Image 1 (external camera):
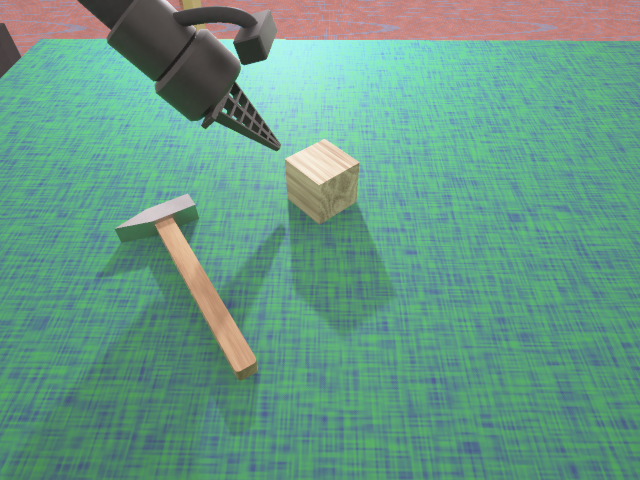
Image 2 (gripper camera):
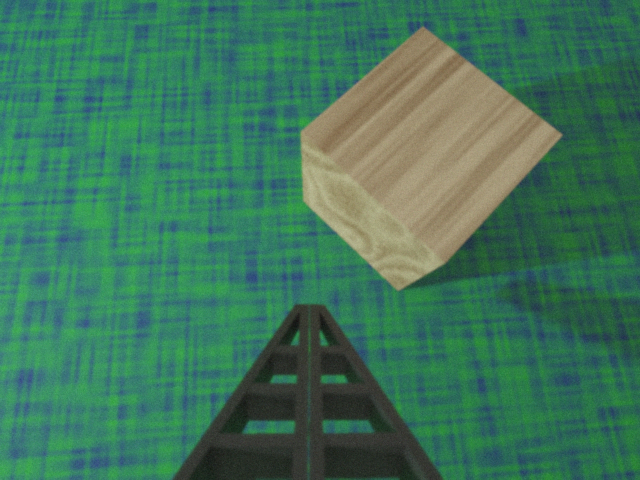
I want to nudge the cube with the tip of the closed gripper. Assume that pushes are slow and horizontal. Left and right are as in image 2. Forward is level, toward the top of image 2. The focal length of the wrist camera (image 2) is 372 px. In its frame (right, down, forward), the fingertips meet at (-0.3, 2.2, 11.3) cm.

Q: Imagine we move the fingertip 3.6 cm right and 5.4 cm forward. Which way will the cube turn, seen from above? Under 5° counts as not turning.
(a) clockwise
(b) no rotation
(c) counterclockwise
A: b

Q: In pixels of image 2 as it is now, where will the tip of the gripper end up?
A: (415, 153)

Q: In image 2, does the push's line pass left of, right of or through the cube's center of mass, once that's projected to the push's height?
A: Through it

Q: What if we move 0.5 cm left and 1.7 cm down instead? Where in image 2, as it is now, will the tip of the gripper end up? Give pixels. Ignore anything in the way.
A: (296, 316)

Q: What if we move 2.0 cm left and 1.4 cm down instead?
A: (249, 315)

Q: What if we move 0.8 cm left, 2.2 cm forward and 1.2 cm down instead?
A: (288, 250)

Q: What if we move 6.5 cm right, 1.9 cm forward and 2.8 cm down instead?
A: (475, 268)

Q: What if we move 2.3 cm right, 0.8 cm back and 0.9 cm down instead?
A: (379, 339)

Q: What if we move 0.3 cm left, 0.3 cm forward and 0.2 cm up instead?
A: (299, 301)

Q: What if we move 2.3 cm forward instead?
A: (310, 238)

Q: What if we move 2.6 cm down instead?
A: (309, 317)
